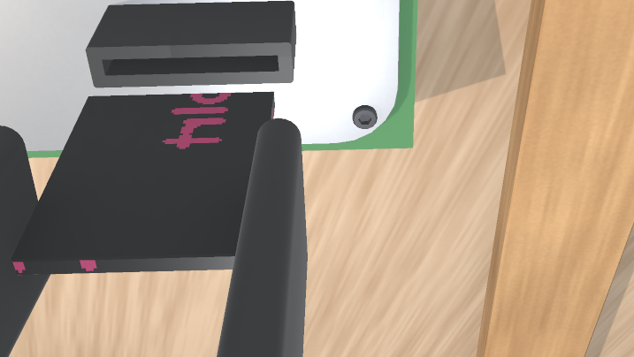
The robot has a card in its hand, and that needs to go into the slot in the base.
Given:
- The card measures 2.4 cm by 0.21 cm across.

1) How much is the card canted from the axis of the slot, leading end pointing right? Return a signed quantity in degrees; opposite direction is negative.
0.2
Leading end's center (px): (182, 100)
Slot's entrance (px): (191, 65)
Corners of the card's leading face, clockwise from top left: (88, 95), (274, 90), (275, 104), (92, 109)
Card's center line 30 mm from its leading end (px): (138, 252)
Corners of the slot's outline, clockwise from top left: (101, 59), (277, 55), (279, 71), (105, 75)
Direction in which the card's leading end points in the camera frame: [-0.02, -0.58, 0.82]

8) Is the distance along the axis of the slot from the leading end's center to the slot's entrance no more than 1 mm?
No
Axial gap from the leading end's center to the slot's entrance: 9.4 mm
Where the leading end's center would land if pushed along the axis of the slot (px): (192, 65)
